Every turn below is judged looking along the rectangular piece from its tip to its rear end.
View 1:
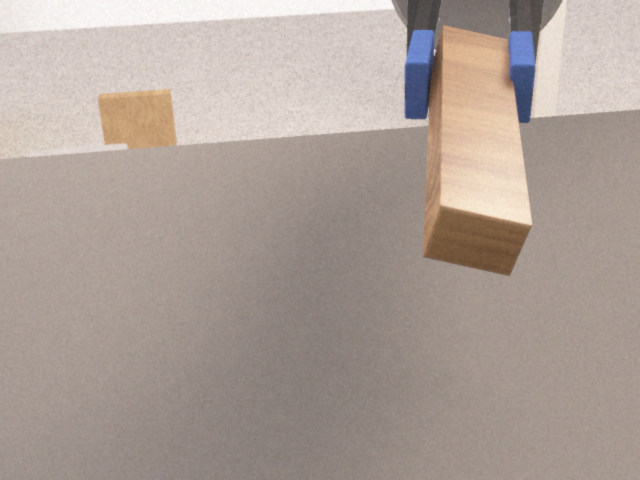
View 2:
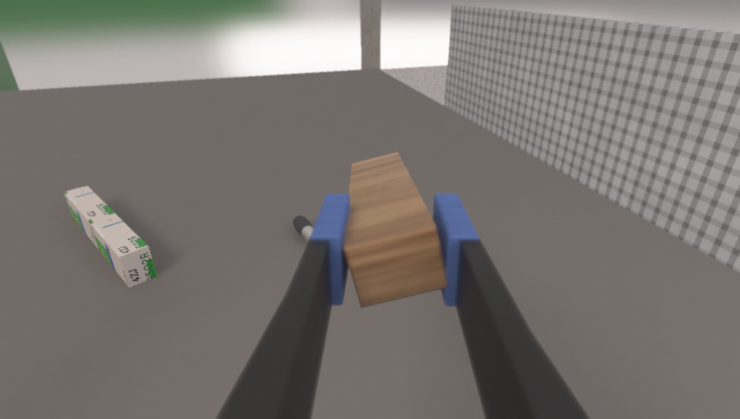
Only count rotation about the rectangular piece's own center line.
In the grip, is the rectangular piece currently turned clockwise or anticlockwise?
Clockwise

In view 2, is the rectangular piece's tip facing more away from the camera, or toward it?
Away

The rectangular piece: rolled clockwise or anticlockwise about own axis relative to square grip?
Clockwise
